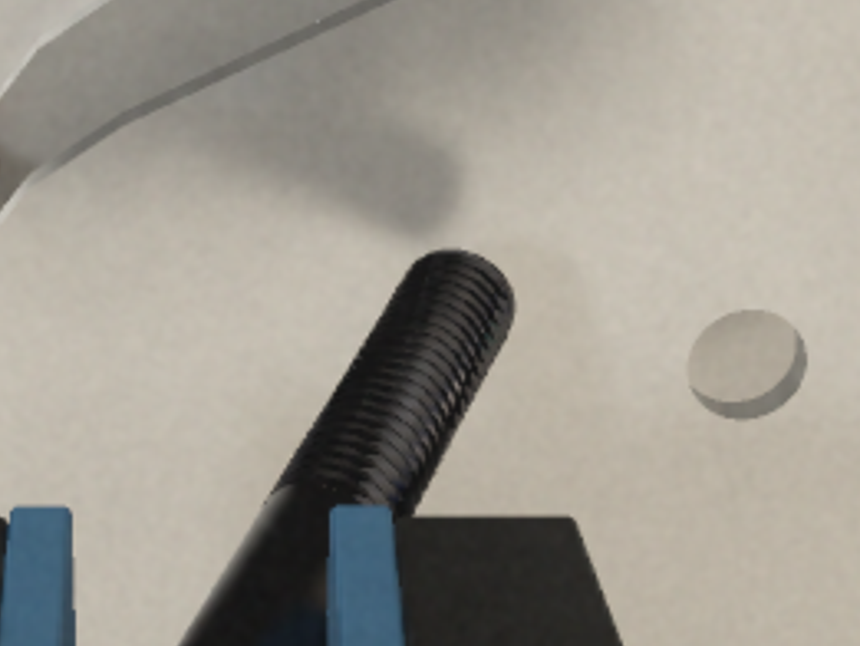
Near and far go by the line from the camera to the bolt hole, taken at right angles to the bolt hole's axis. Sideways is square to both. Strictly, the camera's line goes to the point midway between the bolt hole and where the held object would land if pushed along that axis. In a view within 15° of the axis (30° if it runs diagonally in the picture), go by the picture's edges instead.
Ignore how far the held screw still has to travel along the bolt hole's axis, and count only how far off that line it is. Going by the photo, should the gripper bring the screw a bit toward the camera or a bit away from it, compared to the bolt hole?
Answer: A bit away from the camera, 13.9 mm.

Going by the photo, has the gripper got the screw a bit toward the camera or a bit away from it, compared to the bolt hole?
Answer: A bit toward the camera, 13.9 mm.

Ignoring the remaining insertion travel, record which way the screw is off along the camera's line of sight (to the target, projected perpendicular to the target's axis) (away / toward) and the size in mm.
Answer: Toward, 13.9 mm

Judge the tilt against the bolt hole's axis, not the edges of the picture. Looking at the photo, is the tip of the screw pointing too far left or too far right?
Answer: It's pointing too far right.

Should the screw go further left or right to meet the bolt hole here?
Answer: right
